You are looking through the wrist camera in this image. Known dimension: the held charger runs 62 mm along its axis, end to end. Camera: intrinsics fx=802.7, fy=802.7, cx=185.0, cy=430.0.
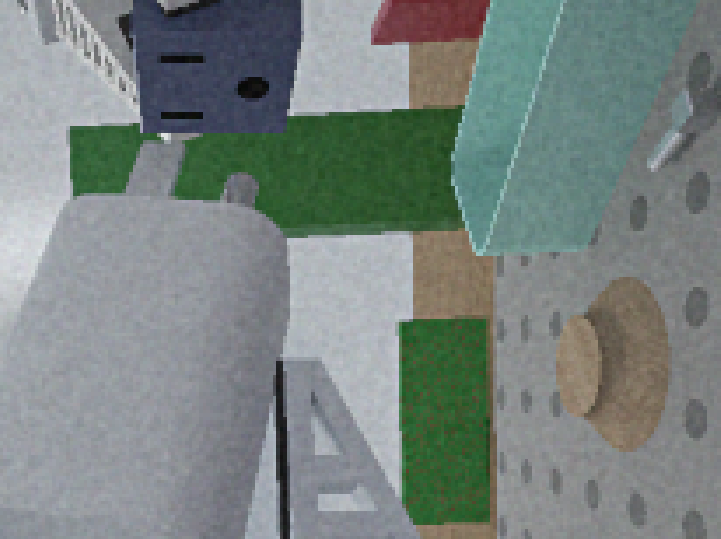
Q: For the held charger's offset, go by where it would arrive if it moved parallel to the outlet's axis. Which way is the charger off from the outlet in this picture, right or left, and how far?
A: Left, 1.7 mm

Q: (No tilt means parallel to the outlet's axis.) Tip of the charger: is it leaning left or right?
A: Right.

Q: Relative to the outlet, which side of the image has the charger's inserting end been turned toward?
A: Right

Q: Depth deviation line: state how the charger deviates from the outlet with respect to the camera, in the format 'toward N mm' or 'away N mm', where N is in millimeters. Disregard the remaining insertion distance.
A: away 1.2 mm

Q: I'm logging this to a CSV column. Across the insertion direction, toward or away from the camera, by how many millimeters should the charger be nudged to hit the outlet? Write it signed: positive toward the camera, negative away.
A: 1.2

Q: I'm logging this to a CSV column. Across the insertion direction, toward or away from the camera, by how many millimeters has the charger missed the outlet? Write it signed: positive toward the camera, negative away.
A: -1.2

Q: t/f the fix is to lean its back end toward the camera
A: false

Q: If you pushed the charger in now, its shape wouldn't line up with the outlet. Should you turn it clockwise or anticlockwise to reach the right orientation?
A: Turn it clockwise.

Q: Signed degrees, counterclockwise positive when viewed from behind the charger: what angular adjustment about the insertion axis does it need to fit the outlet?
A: -9
